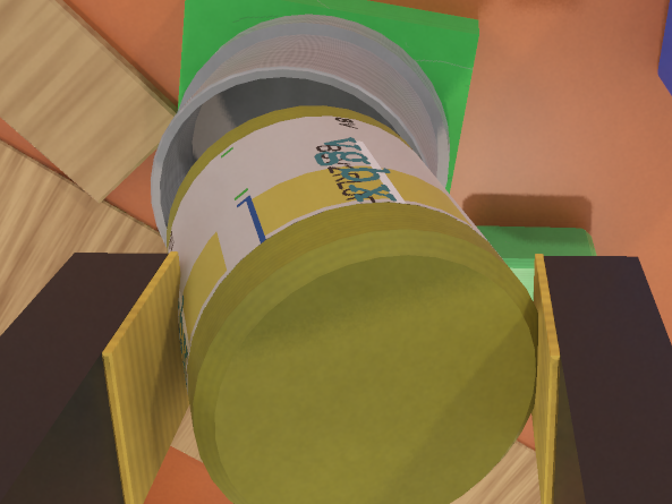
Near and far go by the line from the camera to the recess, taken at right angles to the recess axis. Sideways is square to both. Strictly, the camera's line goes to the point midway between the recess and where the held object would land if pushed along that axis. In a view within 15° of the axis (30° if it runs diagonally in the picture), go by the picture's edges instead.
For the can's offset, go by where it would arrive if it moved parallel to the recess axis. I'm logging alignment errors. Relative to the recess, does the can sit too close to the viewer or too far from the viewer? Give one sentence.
It sits too close to the viewer.
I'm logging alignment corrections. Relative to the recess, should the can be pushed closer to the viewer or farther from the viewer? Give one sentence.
It should be pushed farther from the viewer.
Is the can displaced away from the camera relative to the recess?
No
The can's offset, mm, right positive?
3.1 mm
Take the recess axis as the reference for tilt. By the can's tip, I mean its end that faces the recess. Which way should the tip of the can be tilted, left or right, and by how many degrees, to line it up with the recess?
Right, 19 degrees
